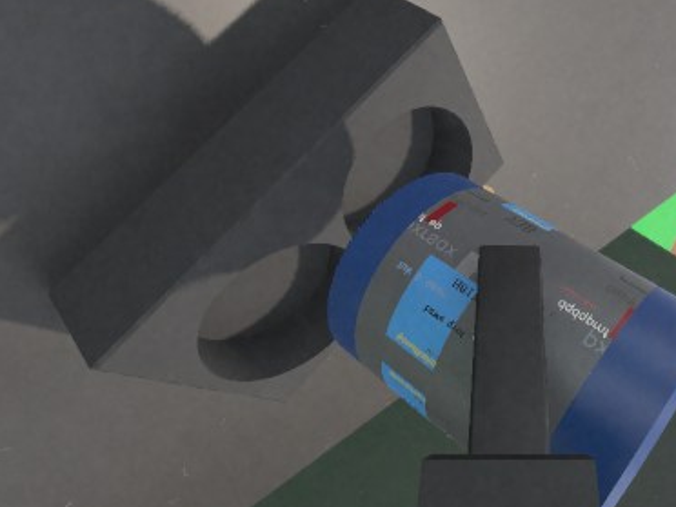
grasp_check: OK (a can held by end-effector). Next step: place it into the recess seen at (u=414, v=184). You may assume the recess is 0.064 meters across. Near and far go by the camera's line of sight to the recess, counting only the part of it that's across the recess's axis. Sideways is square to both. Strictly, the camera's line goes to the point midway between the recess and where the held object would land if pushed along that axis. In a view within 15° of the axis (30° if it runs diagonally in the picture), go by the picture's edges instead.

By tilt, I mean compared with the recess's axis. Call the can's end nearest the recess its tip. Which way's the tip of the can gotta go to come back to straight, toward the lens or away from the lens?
Away
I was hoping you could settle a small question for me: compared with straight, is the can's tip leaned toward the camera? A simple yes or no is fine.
Yes
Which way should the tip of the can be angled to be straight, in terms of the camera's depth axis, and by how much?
Away from the camera, 3°
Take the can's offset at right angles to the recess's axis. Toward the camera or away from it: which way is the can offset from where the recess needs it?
Toward
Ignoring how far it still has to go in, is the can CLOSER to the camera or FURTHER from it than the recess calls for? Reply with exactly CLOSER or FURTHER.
CLOSER
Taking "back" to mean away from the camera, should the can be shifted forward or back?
back
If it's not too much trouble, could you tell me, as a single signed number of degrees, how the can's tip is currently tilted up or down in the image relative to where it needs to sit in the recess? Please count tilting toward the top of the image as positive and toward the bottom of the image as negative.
-5°
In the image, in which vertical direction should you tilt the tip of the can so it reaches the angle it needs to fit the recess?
Up
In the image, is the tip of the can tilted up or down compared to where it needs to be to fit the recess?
down
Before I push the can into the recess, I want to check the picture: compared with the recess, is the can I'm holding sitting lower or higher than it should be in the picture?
lower
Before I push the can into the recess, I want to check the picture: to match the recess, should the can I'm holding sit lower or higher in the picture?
higher
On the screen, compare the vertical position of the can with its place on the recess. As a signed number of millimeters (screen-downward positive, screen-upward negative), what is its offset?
+22 mm
